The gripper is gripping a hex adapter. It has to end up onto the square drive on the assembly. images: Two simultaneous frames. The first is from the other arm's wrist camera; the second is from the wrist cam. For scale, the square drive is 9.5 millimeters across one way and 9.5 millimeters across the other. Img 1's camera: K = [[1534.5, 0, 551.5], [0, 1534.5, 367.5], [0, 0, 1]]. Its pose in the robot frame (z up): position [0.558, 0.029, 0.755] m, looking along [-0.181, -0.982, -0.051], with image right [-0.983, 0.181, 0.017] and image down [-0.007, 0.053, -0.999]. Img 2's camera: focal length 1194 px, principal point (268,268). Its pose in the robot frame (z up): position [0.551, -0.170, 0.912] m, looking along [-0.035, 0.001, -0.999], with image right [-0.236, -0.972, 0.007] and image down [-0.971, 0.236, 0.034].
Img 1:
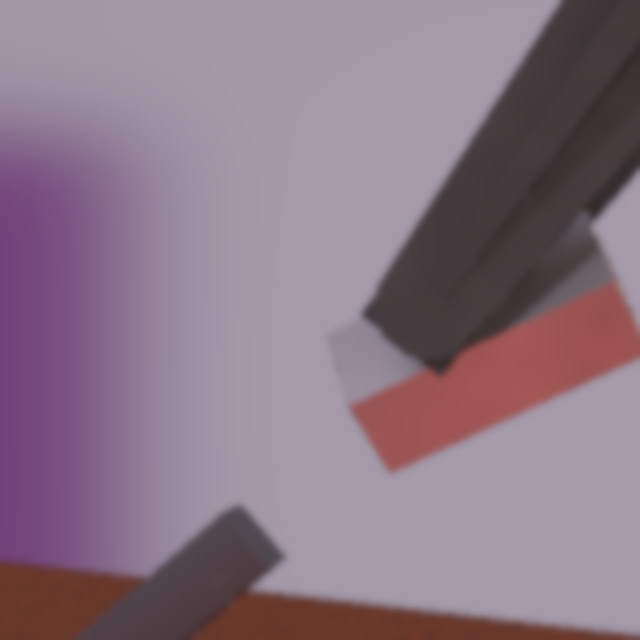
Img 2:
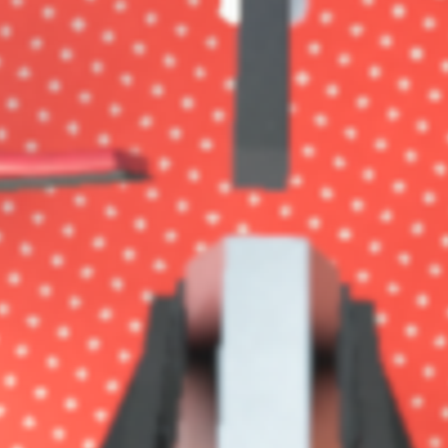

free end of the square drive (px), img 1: (254,535)
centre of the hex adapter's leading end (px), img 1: (366,403)
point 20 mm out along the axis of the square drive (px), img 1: (369,436)
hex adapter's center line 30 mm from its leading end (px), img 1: (576,304)
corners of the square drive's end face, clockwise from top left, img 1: (220,513), (241,502), (287,557), (268,570)
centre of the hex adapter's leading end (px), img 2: (263,264)
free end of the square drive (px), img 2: (260,170)
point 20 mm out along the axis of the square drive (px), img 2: (257,267)
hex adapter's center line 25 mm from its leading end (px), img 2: (261,432)
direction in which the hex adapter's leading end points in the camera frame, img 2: [0.01, -0.91, 0.41]
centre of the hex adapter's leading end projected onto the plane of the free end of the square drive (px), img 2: (265,154)
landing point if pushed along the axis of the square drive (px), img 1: (238,513)

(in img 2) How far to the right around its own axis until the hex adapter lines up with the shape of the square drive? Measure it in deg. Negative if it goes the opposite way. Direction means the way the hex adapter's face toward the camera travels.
28.1

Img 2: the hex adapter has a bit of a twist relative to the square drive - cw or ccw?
ccw

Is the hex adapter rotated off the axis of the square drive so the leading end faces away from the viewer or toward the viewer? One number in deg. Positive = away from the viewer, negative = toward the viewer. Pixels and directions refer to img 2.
-15.4

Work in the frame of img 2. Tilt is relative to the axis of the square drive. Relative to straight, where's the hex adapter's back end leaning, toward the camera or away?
It's leaning away from the camera.

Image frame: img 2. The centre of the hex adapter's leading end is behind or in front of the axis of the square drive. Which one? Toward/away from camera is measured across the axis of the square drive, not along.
in front

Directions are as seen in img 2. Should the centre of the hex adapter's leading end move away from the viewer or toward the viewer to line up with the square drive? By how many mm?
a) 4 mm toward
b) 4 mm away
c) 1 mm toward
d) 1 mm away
b

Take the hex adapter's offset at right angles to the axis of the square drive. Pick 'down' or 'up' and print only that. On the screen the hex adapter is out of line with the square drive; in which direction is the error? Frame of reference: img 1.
up

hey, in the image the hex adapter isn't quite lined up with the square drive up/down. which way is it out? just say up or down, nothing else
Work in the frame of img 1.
up

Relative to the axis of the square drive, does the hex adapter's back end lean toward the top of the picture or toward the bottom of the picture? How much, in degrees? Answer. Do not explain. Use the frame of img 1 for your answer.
down, 15.4 degrees

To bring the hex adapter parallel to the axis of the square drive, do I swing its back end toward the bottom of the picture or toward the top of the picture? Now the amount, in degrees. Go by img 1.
up, 15.4 degrees
